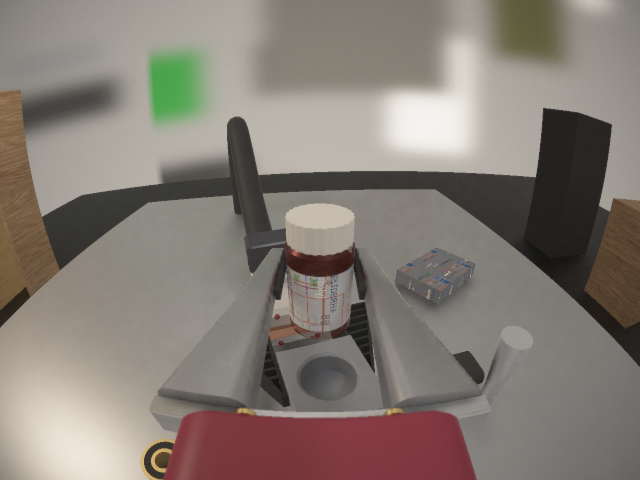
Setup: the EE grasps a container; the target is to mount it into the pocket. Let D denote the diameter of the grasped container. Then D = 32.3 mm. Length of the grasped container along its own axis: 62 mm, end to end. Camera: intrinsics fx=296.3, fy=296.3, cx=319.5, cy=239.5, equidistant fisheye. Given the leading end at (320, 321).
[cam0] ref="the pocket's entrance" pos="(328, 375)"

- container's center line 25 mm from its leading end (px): (320, 284)
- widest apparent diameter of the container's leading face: 51 px
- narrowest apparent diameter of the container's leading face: 34 px

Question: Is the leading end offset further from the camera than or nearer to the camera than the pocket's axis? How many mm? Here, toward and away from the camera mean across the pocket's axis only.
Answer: 3.1 mm further
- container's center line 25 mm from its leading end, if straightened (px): (320, 284)
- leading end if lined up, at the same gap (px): (330, 325)

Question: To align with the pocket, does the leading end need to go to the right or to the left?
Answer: right

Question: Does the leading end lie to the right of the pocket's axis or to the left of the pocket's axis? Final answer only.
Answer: left
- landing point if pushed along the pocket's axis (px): (320, 371)
